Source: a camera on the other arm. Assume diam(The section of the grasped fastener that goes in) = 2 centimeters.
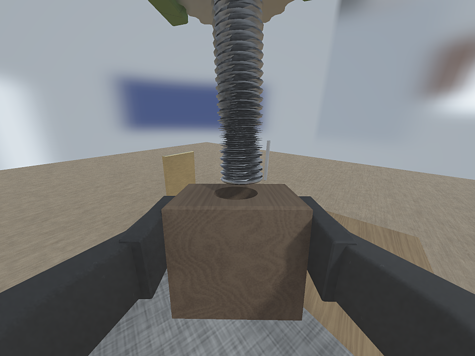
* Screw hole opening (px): (235, 192)
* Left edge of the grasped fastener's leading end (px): (222, 180)
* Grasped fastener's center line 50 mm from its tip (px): (238, 58)
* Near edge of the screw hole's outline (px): (235, 199)
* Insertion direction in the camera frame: [0.00, 0.98, 0.21]
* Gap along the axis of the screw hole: 6.0 mm
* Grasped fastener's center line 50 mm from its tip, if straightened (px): (242, 59)
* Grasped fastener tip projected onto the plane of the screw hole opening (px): (241, 192)
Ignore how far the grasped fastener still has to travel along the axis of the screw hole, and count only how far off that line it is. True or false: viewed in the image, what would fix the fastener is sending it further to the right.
False
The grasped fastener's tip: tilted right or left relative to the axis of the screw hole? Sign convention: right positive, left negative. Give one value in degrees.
2
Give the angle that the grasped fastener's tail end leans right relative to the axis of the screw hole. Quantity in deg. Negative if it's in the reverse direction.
-2
